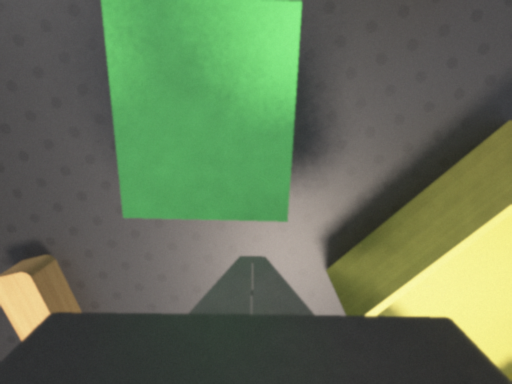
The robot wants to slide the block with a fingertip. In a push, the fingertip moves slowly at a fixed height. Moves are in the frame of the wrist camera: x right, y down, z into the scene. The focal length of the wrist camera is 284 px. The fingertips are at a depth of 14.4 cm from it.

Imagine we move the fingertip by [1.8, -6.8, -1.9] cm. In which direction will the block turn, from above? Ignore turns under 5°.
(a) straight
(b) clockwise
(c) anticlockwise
c

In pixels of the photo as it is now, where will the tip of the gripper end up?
[291, 120]

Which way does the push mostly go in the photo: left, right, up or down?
up

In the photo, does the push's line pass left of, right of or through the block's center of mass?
Right of it

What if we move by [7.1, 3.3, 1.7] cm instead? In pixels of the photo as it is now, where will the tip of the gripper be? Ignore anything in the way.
[377, 314]

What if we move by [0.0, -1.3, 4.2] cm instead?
[253, 228]
